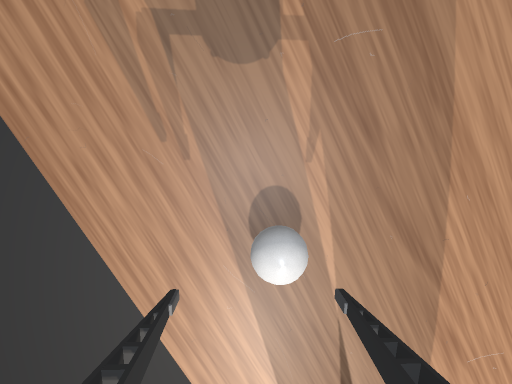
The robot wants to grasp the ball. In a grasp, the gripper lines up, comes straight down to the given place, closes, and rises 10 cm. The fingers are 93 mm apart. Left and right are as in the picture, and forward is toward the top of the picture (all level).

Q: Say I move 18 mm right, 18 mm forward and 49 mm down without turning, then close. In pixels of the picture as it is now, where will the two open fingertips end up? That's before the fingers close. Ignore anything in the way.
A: [219, 234] and [335, 235]

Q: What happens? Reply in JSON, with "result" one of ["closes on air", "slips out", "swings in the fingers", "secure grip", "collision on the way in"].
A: {"result": "slips out"}

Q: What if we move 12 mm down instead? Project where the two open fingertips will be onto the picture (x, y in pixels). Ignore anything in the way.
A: [184, 283] and [327, 283]

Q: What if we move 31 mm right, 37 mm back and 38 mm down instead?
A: [236, 306] and [352, 305]

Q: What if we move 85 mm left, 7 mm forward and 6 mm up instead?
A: [16, 293] and [189, 292]

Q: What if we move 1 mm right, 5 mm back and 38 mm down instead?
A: [194, 269] and [316, 269]
